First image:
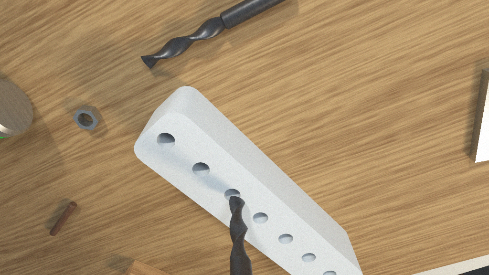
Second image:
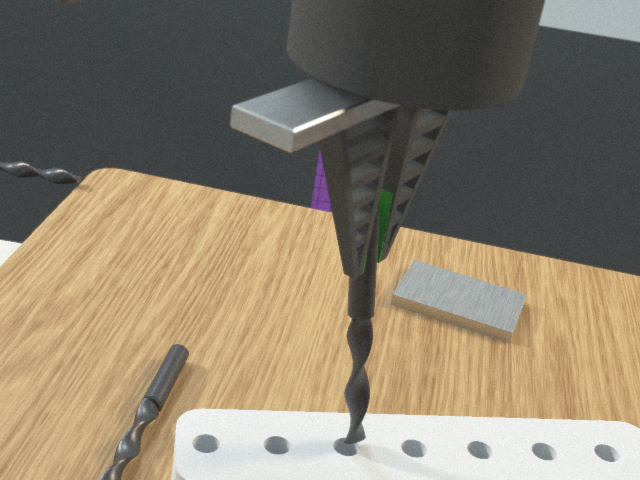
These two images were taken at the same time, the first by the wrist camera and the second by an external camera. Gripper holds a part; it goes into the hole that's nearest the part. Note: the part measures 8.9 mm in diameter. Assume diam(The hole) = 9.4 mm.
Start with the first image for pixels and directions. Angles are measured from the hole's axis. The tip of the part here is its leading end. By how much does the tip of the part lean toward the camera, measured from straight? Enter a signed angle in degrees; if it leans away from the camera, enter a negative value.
-10°

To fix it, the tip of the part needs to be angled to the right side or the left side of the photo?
It needs to be angled to the right side.

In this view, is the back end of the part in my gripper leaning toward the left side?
No

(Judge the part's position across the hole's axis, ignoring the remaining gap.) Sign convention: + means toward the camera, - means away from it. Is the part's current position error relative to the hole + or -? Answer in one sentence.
The error is -.

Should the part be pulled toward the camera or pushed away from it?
pulled

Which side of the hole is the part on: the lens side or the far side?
the far side

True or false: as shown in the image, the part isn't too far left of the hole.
True

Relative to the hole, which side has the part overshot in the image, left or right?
Right
